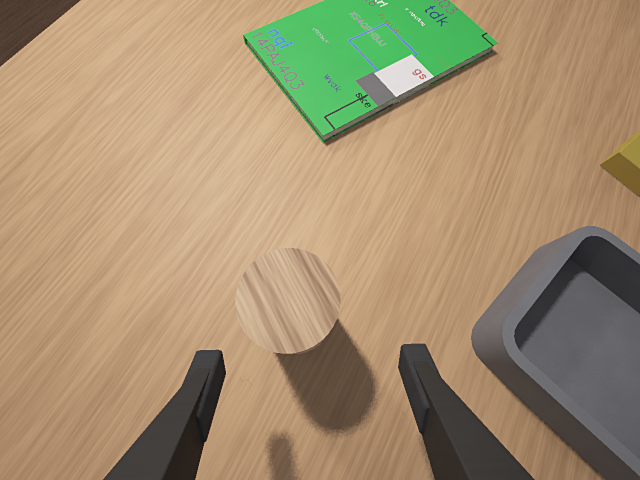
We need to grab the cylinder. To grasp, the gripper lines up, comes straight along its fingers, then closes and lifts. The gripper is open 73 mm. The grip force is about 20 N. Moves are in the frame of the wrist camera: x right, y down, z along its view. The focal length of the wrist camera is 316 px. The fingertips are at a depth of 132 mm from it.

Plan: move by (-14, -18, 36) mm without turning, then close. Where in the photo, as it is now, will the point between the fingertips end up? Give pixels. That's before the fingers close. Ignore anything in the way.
(288, 299)

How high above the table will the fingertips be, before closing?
50 mm

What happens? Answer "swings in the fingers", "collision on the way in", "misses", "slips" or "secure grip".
secure grip
